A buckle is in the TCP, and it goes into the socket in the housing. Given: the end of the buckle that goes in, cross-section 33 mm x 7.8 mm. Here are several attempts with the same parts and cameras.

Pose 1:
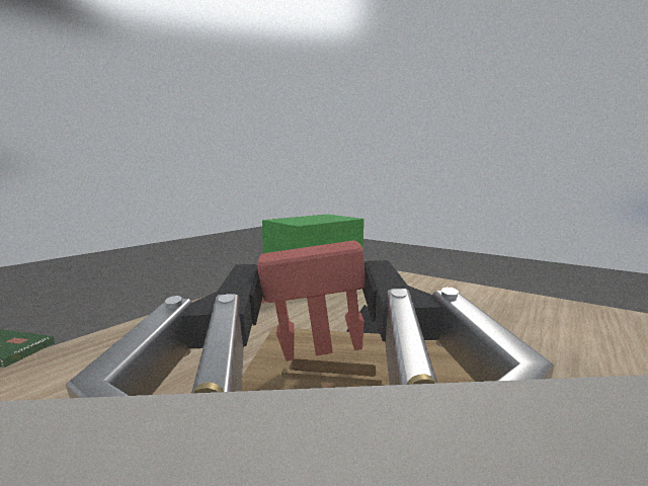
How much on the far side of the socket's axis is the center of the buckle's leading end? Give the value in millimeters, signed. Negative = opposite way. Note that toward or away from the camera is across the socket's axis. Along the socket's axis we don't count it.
0.5
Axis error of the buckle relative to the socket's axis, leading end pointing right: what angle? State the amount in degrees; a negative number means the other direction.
7.4
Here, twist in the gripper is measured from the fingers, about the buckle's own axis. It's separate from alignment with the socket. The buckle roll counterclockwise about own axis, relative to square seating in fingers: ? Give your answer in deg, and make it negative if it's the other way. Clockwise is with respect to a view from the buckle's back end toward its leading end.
2.5
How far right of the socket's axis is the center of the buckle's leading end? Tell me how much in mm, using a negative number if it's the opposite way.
-3.6
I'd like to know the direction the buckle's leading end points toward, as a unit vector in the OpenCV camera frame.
[0.12, 0.94, 0.33]

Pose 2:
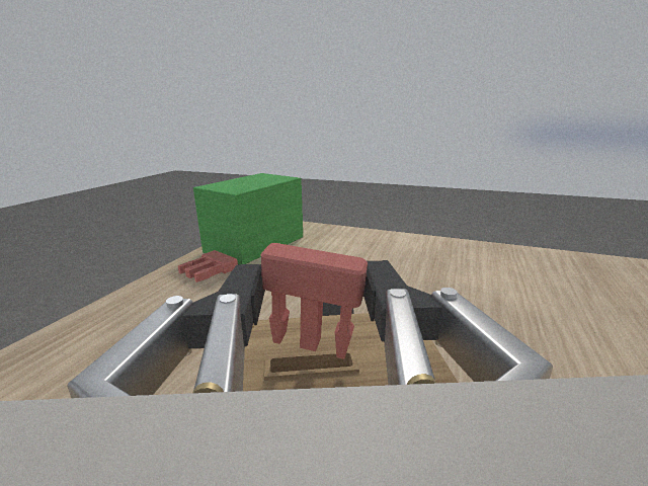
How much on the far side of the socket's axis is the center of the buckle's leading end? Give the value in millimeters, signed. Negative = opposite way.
0.0
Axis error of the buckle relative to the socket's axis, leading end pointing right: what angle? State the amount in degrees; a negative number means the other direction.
-3.1
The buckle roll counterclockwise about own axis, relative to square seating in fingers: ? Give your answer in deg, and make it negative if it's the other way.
-17.0
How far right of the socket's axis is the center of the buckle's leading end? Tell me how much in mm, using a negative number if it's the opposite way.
-0.1
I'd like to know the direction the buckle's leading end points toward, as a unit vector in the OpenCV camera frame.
[-0.05, 0.88, 0.48]

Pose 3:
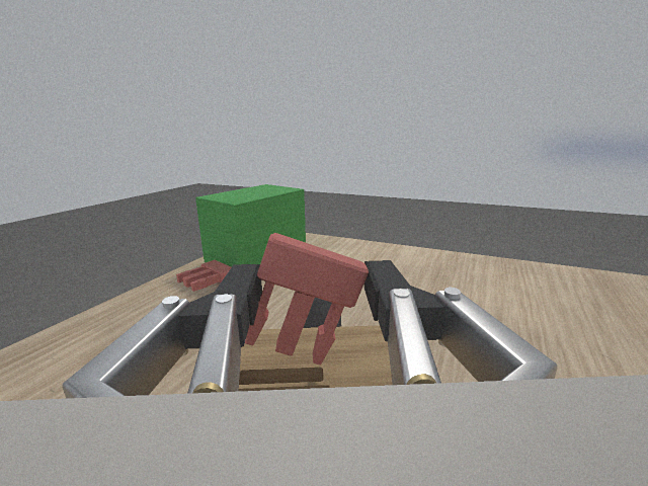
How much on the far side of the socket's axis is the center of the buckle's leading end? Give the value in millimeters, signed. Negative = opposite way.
-1.2
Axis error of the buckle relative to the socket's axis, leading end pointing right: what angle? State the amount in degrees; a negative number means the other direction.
-21.1
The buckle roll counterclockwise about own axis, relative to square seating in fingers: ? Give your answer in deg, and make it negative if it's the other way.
0.7
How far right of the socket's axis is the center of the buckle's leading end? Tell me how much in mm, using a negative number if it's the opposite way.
1.9
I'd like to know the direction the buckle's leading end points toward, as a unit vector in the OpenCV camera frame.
[-0.34, 0.91, 0.23]

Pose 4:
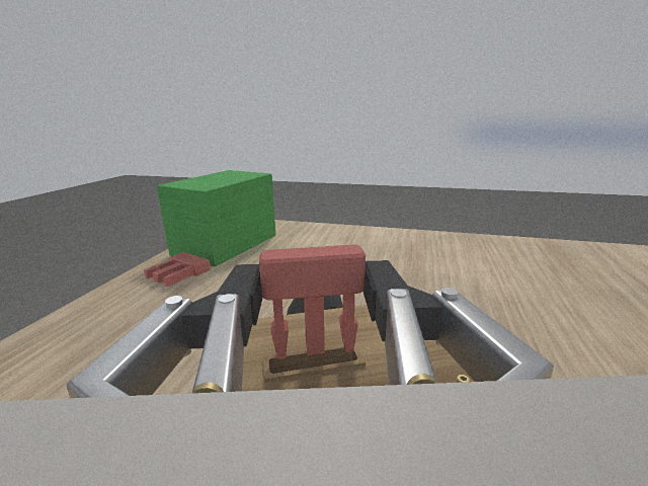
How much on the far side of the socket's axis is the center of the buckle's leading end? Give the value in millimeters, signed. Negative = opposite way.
3.7
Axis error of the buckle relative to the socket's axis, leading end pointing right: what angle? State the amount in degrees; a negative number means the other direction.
0.0
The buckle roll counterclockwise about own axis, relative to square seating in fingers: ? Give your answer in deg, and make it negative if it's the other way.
5.4
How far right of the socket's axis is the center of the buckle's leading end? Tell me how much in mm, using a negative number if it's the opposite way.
0.8
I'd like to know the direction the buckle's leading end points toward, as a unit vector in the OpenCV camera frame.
[0.01, 0.93, 0.36]

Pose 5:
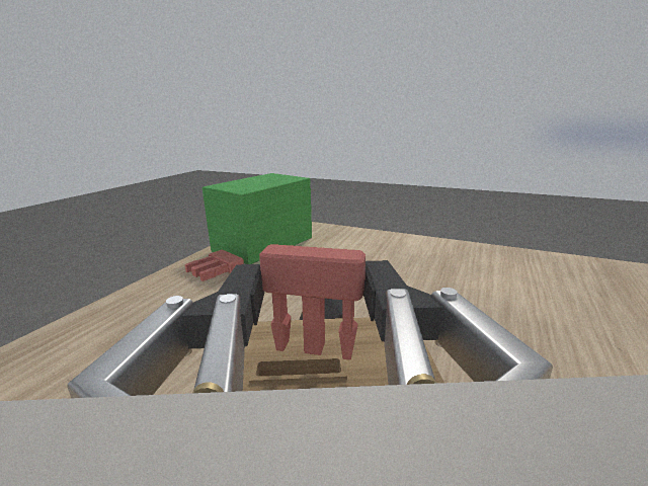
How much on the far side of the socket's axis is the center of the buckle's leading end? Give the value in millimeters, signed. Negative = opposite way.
-0.7
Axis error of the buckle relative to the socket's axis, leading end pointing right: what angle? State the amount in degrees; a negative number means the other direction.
-0.2
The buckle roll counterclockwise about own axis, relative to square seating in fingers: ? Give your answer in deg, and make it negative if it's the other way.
-14.3
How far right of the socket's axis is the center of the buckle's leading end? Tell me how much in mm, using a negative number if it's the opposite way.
6.6
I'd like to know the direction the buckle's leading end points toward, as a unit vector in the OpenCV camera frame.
[0.01, 0.93, 0.36]

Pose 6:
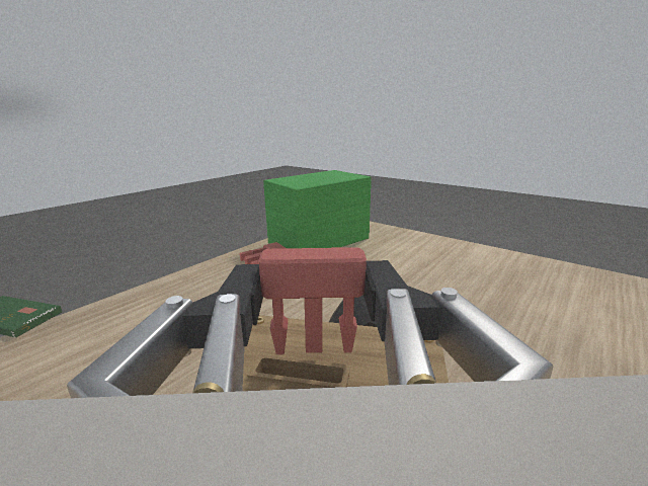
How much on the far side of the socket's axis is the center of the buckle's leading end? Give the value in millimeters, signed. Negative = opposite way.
6.0
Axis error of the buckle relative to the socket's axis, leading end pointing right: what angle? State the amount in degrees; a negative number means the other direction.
-0.6
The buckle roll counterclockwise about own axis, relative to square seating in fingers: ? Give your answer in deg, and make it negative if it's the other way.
0.0
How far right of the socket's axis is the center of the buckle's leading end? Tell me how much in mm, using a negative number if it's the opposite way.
6.0
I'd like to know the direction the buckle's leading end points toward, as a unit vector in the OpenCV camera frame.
[0.00, 0.91, 0.41]

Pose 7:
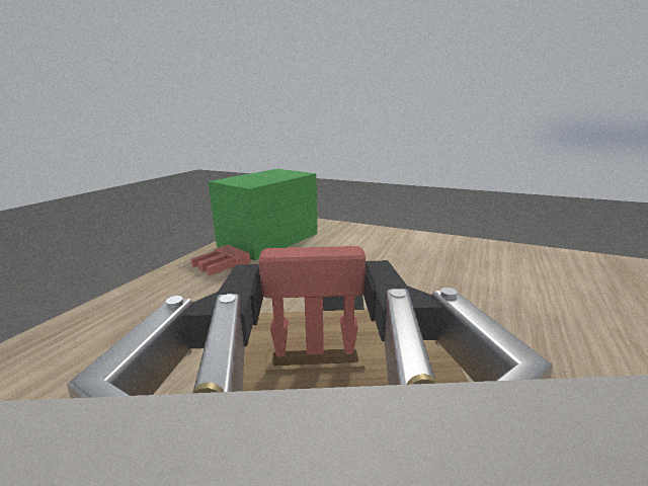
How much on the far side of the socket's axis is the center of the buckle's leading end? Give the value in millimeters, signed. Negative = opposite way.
0.0
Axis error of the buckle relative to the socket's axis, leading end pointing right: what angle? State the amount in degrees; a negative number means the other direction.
0.0
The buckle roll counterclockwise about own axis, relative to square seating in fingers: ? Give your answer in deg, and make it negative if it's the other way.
0.0
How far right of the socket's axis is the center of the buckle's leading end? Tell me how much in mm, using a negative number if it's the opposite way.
0.0
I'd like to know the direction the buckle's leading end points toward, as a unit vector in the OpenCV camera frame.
[0.01, 0.93, 0.36]

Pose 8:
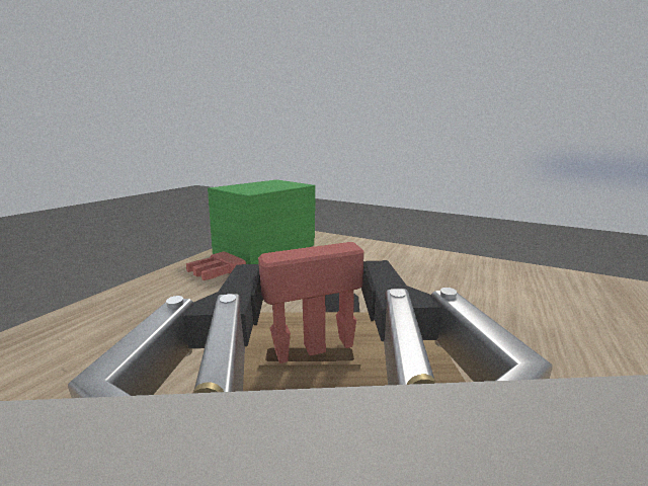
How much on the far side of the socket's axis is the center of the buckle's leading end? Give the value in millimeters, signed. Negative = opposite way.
2.0
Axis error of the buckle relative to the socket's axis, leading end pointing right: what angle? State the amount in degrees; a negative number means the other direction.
2.3
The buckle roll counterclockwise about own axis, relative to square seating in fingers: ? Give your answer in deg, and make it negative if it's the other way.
16.4
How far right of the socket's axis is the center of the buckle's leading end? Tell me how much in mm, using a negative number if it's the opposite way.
1.8
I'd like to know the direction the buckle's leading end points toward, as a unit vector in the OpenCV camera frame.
[0.01, 0.93, 0.36]
